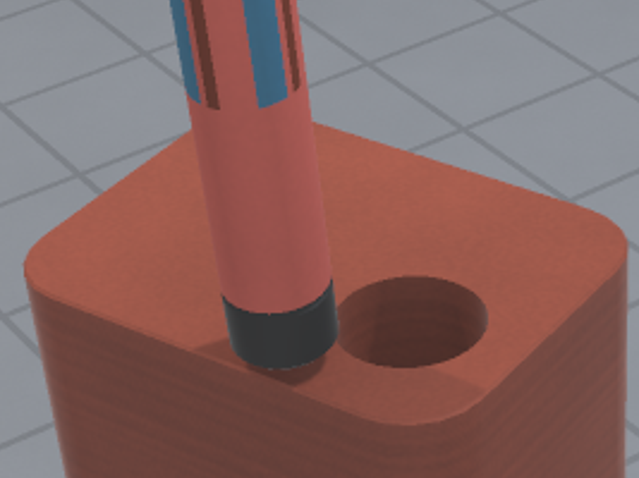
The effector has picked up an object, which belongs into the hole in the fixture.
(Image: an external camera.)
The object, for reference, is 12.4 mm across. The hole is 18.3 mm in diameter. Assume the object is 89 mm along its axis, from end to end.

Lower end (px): (285, 339)
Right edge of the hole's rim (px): (488, 314)
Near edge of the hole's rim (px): (415, 367)
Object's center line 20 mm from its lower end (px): (263, 195)
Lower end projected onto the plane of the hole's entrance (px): (286, 354)
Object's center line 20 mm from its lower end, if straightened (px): (267, 187)

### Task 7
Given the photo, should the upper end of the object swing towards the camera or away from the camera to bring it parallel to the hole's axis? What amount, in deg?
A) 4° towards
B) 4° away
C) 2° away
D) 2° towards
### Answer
B

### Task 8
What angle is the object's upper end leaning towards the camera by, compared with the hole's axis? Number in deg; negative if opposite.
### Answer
4

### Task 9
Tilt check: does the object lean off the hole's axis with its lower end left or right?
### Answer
Right

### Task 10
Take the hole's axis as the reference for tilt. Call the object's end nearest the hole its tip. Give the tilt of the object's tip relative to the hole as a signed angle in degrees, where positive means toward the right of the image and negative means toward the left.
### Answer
+2°

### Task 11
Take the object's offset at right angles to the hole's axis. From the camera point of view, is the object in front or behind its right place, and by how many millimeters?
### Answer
In front, 4 mm

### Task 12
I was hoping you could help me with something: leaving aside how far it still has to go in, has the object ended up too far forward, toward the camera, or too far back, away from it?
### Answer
forward
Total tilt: 5°
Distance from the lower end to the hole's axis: 15 mm
